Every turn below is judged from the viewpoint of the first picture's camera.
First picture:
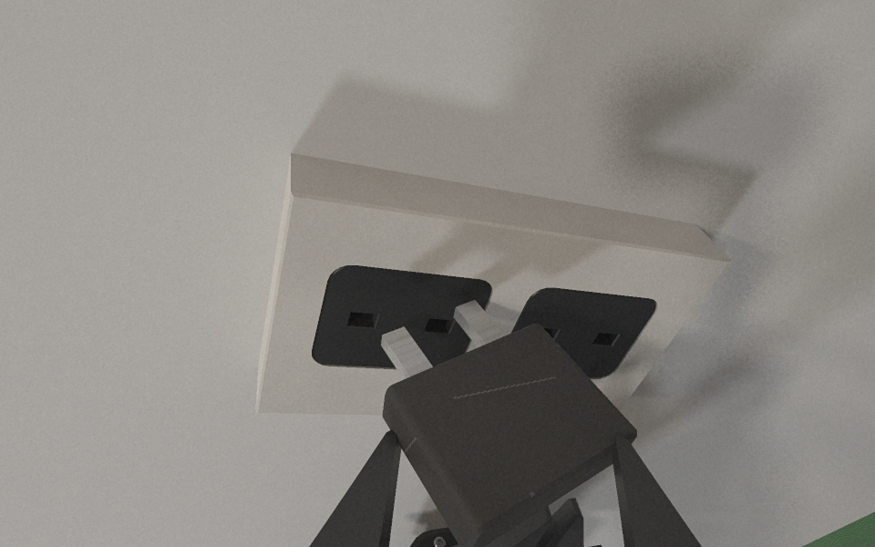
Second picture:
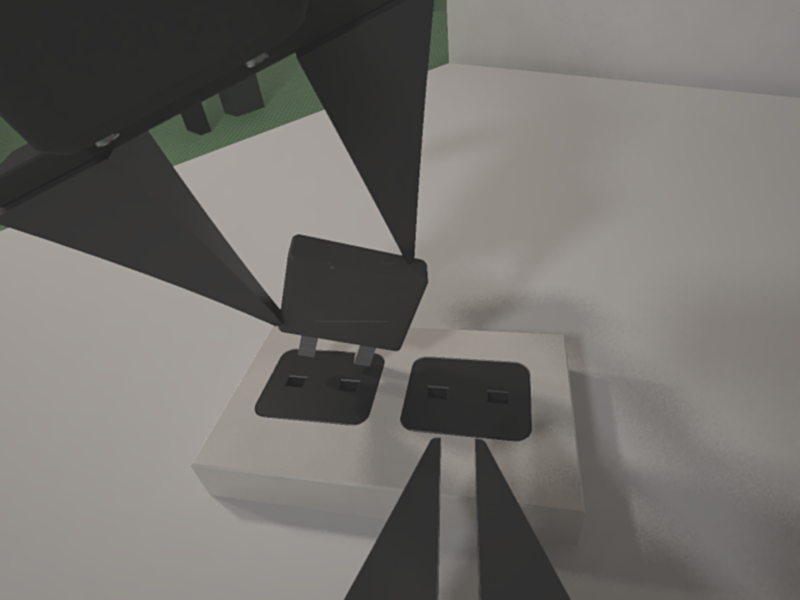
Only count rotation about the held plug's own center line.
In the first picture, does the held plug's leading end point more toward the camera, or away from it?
away
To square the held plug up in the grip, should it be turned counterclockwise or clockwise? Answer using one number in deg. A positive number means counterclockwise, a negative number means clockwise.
16
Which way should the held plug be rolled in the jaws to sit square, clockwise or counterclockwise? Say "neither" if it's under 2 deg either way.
counterclockwise
